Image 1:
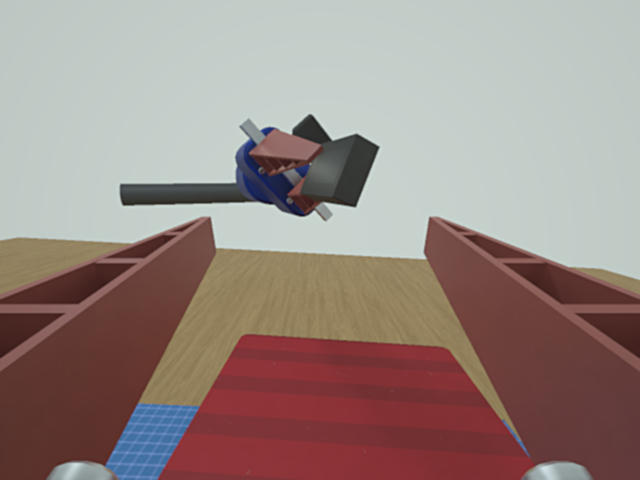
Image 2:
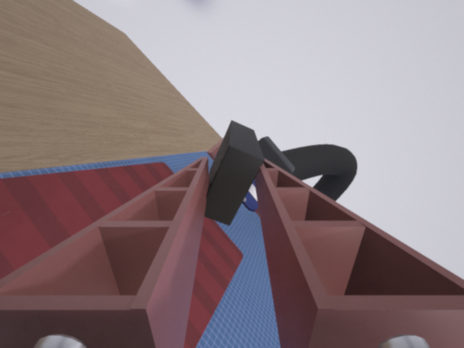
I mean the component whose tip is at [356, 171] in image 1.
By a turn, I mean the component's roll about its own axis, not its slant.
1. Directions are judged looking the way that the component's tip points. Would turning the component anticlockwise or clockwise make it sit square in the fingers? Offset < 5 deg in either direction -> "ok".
anticlockwise

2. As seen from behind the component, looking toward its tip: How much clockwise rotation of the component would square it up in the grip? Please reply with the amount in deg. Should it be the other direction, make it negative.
-23.7

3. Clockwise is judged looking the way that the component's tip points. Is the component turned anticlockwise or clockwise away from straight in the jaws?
clockwise
